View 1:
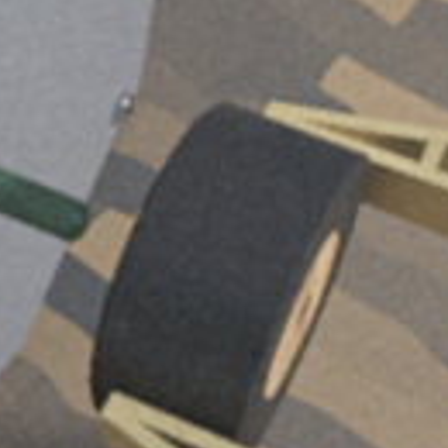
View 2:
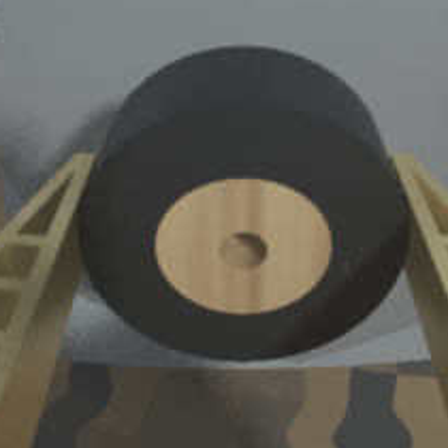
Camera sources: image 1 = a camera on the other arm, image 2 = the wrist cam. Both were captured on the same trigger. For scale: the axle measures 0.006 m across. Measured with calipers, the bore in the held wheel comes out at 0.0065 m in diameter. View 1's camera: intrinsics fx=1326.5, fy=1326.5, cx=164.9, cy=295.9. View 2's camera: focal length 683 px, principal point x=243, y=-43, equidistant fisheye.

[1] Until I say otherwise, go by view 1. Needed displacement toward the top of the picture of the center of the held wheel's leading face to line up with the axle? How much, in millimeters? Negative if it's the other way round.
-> 0.0

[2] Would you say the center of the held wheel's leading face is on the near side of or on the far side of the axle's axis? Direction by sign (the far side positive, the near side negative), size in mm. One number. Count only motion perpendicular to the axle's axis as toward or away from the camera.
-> 0.0

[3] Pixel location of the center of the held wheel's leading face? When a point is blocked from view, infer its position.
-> x=163, y=257

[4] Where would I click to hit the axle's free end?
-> x=84, y=225

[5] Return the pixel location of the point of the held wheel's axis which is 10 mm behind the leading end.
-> x=232, y=286

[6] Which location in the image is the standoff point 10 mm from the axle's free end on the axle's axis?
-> x=152, y=253

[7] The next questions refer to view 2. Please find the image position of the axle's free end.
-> x=243, y=139

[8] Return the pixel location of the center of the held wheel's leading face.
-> x=243, y=174

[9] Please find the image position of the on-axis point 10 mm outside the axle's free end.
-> x=243, y=169

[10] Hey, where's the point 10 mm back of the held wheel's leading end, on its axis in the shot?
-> x=243, y=209

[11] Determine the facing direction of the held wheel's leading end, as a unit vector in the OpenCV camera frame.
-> [0.00, -0.23, 0.97]

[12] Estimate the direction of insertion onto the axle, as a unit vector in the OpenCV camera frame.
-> [0.00, -0.23, 0.97]

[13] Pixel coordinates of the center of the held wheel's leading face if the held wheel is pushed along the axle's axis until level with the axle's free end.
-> x=243, y=139

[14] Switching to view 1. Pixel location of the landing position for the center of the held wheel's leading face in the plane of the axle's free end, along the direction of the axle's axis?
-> x=84, y=225

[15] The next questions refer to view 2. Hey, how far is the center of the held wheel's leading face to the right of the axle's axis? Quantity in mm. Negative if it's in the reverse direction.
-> 0.0

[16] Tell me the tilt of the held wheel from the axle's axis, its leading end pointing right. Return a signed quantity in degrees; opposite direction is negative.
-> 0

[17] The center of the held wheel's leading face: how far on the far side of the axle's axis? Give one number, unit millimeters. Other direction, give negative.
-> 0.0
